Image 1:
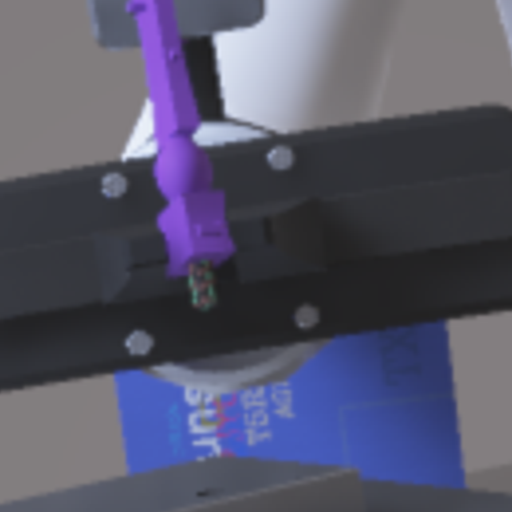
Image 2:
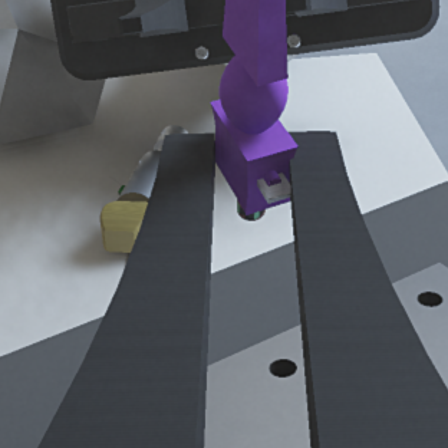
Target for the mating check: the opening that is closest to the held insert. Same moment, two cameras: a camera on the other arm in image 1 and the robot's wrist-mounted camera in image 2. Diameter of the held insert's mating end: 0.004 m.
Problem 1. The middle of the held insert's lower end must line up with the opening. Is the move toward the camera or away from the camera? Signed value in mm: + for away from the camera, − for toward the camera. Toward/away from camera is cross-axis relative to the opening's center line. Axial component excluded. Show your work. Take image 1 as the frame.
Image 1: leading end at [208, 305], opening at [210, 492]
Image 2: leading end at [251, 211], opening at [282, 368]
Let g be the gap along the axis, d the offset away from image 1's camera, and s the offset to the right in image 1
s ≈ 3.6 mm
In image 1 it looks 28.2 mm out along the axis: 0.99 g + 0.16 d = 28.2
In image 2 it looks 21.4 mm out along the axis: 0.77 g - 0.64 d - 0.03 s = 21.4
Solving: g = 28.4 mm, d = 0.6 mm
Answer: -0.6

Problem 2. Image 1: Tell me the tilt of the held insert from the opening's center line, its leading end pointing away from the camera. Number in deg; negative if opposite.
-16

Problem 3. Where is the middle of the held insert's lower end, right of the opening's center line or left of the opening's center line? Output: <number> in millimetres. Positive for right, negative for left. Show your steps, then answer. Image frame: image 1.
Leading end at [208, 305], opening at [210, 492]
Gap along the axis ≈ 28.5 mm
Pushed straight in, it lands at [233, 488]
Its miss has a component of 23.4 px right
Scale that way ≈ 6.51 px/mm
Offset = 23.4 / 6.51 = 3.6 mm
Answer: 3.6
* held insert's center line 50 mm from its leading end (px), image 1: [154, 6]
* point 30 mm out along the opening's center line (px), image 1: [183, 298]
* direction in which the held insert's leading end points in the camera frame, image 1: [0.19, 0.98, -0.07]
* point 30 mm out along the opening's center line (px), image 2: [276, 197]
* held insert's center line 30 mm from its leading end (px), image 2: [254, 35]
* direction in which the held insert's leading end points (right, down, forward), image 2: [-0.02, 0.75, 0.66]
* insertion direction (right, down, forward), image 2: [0.04, 0.90, 0.43]
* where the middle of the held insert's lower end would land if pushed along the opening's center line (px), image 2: [259, 372]

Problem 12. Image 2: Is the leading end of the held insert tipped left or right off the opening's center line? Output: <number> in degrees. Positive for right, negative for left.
-3

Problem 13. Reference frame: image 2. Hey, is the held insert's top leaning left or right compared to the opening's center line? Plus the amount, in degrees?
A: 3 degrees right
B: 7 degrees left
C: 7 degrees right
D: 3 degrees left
A

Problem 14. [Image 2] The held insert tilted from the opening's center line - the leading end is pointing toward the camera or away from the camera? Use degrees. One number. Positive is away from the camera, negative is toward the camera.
16
